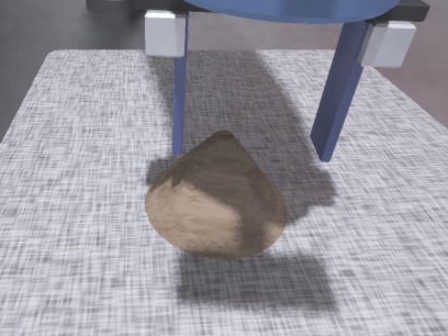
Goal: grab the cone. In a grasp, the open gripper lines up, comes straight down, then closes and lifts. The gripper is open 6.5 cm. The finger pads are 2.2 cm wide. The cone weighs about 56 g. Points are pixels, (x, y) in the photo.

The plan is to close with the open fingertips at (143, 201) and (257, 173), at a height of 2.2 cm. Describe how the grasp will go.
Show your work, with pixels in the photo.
Way in: a finger hits the cone at (251, 157).
Answer: A finger hits the cone on the way in.
